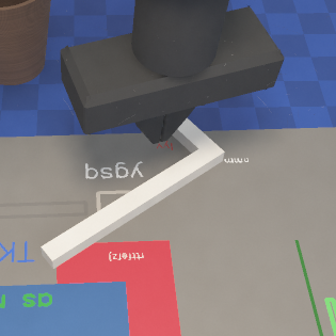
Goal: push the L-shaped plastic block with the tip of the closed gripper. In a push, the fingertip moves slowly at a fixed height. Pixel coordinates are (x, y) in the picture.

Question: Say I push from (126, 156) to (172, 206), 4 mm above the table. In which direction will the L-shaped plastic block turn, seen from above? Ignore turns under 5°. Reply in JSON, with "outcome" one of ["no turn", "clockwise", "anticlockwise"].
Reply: {"outcome": "clockwise"}
